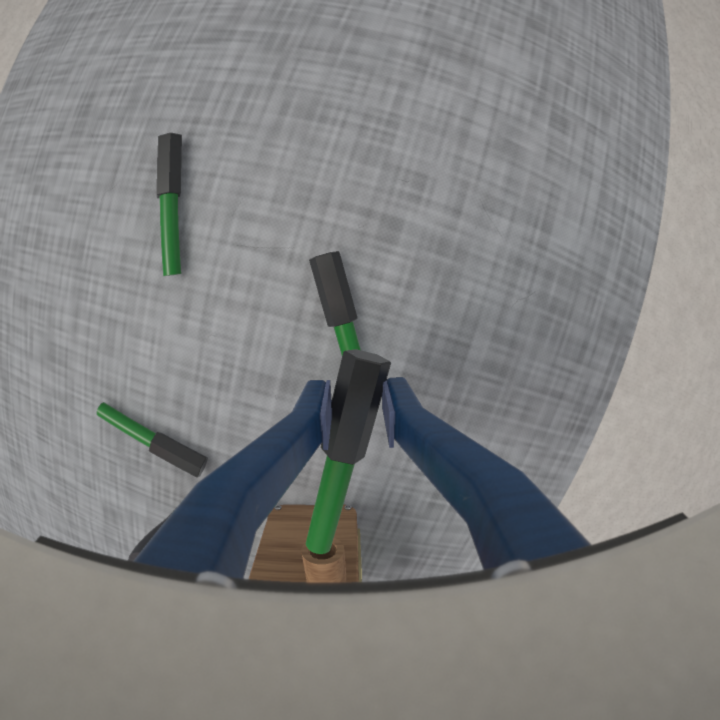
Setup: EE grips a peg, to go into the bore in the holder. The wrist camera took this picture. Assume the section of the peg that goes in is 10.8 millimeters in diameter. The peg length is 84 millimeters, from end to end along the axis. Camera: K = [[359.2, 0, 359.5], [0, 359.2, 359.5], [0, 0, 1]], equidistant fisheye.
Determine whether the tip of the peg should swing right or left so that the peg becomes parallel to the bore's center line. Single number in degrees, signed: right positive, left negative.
+16
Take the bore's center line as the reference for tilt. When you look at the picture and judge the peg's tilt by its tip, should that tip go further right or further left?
The tip should go further right.
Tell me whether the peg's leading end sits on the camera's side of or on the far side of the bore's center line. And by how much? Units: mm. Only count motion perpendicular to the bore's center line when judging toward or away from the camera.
camera's side, 11 mm
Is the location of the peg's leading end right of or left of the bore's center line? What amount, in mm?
left, 2 mm
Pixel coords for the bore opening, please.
(322, 549)
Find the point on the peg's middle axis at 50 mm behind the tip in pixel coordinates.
(344, 445)
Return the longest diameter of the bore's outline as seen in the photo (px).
27 px
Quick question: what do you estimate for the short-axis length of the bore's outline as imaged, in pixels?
18 px
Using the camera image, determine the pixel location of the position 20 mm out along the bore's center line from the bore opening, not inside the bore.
(318, 517)
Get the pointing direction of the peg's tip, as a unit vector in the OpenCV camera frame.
[-0.24, 0.95, 0.21]
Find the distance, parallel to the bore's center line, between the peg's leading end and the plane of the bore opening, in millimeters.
13 mm
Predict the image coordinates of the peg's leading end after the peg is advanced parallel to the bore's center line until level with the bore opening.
(321, 566)
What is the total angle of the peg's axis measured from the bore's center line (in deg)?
16°
